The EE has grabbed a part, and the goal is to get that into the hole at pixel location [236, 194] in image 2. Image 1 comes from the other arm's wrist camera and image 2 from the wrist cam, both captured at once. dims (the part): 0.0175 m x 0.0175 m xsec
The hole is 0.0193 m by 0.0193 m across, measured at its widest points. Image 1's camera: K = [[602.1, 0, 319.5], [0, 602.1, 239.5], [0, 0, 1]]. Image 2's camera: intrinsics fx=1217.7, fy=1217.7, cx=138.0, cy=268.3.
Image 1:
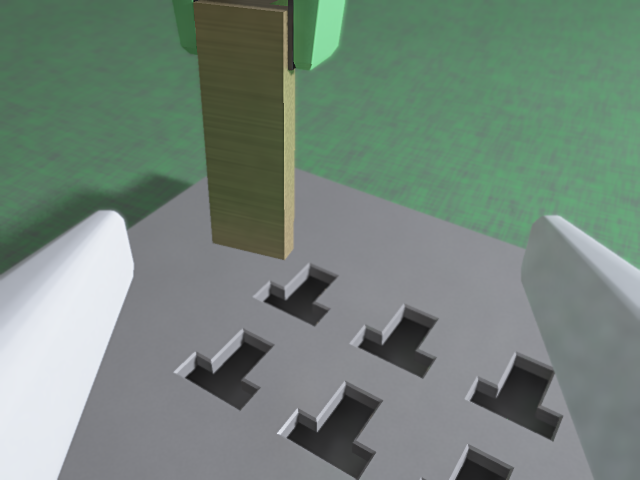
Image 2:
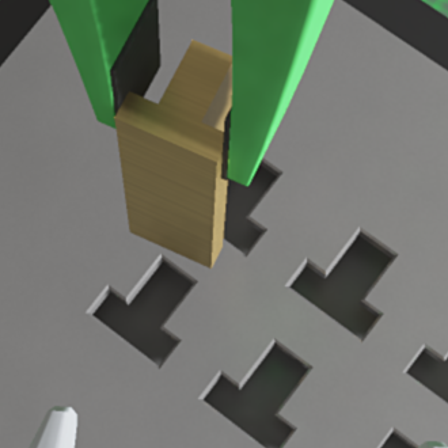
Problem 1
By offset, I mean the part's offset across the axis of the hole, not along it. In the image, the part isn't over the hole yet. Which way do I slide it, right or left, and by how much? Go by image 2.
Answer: Right, 9.4 mm

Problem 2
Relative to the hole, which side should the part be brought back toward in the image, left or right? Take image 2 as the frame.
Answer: Right

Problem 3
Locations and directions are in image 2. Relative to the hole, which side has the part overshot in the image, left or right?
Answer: Left

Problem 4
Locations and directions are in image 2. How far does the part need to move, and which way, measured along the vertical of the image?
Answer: 11.7 mm toward the top

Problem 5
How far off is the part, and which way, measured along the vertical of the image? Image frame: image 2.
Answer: 11.7 mm toward the bottom

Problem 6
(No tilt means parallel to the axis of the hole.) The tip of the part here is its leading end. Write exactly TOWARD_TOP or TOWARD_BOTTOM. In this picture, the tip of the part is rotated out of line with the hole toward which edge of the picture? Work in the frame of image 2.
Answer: TOWARD_BOTTOM

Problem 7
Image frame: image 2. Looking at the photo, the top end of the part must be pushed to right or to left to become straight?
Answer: left

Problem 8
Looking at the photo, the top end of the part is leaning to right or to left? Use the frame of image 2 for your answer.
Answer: right

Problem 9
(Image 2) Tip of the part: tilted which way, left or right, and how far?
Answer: 2° to the left

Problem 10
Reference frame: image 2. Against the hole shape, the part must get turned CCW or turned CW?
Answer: CW

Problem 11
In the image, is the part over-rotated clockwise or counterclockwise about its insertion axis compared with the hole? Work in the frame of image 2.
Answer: counterclockwise
